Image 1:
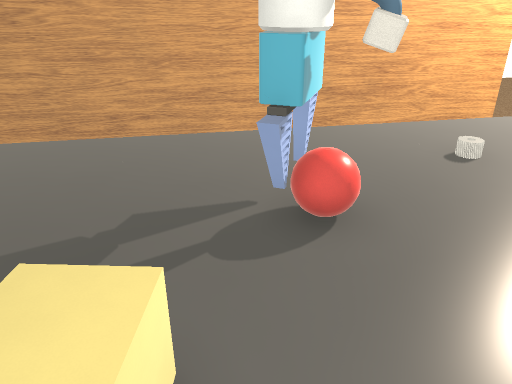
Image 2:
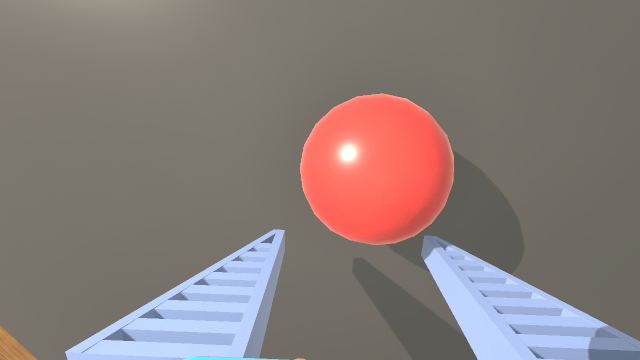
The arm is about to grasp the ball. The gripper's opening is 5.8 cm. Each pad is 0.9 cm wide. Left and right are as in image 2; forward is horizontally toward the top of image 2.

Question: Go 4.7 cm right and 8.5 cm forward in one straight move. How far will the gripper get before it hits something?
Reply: About 1.9 cm
